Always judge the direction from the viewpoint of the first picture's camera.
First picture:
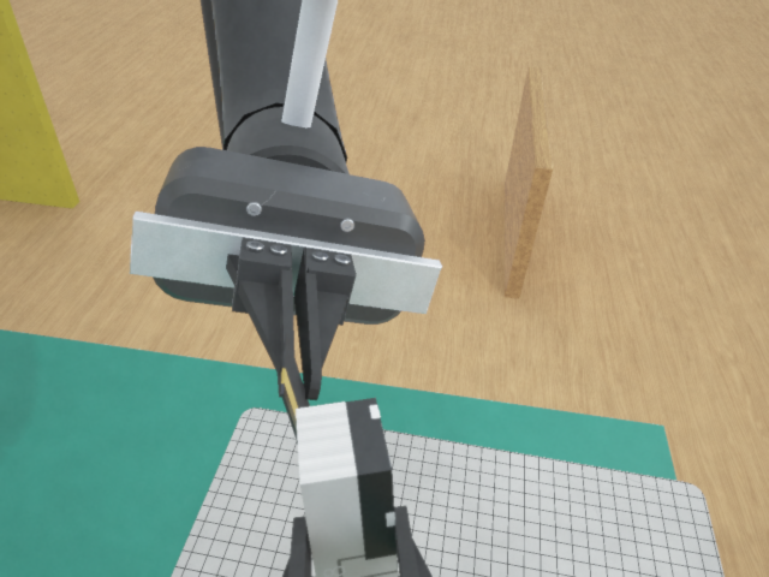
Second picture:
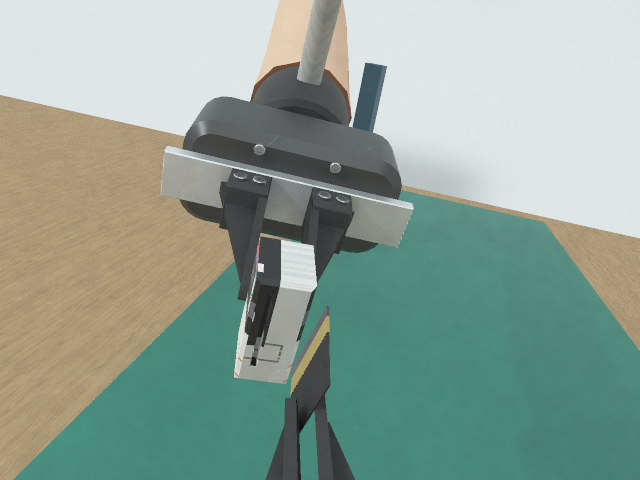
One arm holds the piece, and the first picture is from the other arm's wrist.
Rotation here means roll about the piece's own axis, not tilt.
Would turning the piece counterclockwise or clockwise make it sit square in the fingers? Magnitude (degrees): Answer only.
Clockwise, 25°
